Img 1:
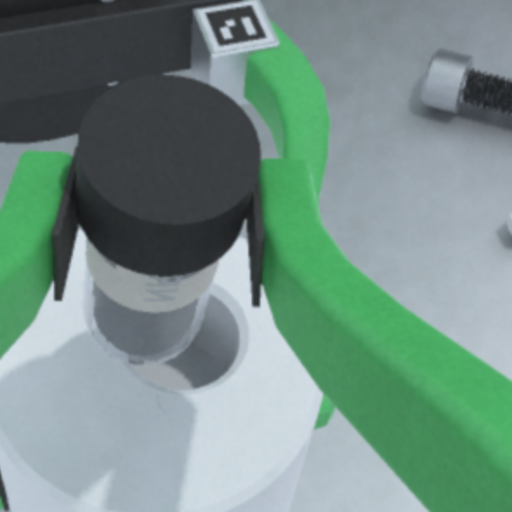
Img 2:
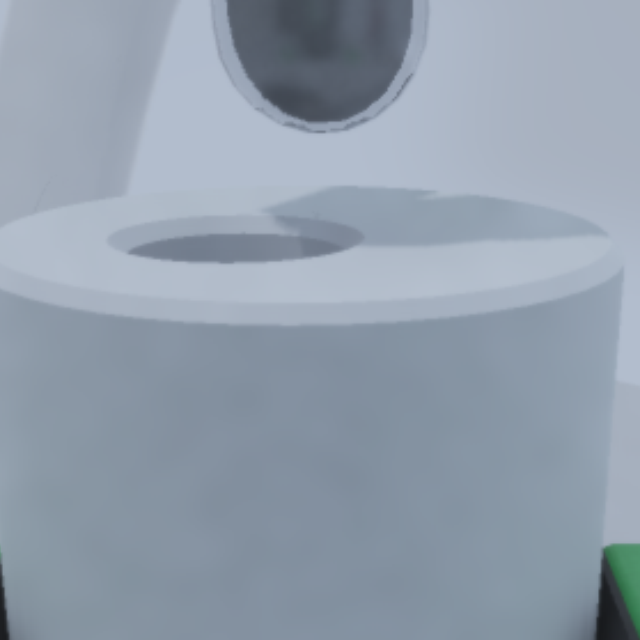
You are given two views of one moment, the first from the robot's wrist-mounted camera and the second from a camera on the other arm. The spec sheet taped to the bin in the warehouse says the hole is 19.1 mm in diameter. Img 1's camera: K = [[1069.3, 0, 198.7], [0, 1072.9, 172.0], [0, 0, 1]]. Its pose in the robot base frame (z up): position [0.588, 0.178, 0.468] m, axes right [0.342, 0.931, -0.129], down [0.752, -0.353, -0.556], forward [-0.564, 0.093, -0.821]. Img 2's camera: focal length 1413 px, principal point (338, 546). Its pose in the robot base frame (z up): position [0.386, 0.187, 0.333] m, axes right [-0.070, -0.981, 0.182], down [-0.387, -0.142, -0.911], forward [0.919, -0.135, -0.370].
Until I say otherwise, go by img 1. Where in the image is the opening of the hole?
(182, 332)

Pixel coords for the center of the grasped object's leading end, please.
(139, 330)

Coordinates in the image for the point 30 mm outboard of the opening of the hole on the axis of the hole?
(188, 227)

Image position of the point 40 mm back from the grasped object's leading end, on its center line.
(163, 185)

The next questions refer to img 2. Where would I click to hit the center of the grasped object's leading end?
(327, 131)

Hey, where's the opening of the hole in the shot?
(236, 237)

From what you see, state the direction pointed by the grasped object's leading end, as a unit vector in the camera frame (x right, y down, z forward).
[0.06, 0.94, 0.32]

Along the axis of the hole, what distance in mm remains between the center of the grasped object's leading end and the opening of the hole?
8 mm

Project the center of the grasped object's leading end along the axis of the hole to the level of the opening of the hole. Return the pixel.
(328, 231)

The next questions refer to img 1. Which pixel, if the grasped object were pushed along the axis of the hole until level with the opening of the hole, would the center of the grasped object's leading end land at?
(139, 356)

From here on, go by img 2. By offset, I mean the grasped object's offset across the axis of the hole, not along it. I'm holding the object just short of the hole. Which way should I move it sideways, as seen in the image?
Left.

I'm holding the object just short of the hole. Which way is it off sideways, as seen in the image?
Right.

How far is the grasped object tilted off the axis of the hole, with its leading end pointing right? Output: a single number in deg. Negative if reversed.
3

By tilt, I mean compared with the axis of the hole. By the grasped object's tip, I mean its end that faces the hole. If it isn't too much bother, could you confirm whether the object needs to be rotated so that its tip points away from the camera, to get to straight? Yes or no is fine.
Yes

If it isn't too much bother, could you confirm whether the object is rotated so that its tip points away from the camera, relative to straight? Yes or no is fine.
No

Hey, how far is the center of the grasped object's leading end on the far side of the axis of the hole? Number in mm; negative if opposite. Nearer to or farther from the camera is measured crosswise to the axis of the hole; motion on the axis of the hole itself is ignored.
2

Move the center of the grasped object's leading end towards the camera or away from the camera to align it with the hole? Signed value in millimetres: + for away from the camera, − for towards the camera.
-2

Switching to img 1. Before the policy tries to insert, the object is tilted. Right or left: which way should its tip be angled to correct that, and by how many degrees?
Right, 4 degrees

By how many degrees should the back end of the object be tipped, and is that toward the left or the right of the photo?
4°, toward the left.
